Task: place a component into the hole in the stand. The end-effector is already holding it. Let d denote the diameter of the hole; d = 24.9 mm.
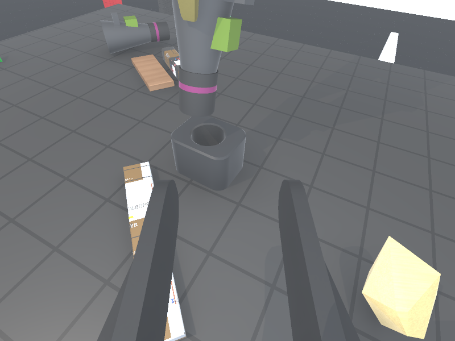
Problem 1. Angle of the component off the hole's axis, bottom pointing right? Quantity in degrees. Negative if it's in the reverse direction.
-6

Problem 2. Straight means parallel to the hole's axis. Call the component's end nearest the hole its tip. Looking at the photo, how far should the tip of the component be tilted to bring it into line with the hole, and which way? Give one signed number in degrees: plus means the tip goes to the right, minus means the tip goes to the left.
6°

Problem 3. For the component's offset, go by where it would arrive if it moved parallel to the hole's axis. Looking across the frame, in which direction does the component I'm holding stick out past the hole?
To the left.

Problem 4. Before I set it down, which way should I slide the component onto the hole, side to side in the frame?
Right

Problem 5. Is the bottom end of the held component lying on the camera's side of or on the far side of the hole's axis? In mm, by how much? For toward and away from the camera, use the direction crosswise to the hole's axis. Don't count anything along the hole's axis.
1.0 mm to the camera's side

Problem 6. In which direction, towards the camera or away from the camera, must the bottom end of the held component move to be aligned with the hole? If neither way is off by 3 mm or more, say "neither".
neither

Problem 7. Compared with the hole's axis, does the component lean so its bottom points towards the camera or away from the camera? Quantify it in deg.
12° towards

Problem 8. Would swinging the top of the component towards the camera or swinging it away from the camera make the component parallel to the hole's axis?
towards

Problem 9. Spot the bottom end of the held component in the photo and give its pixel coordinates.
(196, 109)

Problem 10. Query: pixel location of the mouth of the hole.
(208, 133)

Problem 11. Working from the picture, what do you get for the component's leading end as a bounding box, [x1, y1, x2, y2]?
[179, 103, 213, 116]

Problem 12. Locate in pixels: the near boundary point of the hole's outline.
(208, 145)

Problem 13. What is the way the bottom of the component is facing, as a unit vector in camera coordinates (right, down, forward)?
[-0.12, 0.82, 0.56]

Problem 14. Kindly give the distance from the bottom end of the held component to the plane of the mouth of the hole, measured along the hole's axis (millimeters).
21.4

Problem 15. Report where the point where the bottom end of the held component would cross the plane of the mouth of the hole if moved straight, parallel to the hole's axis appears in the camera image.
(198, 135)

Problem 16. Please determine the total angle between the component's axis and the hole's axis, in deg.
13
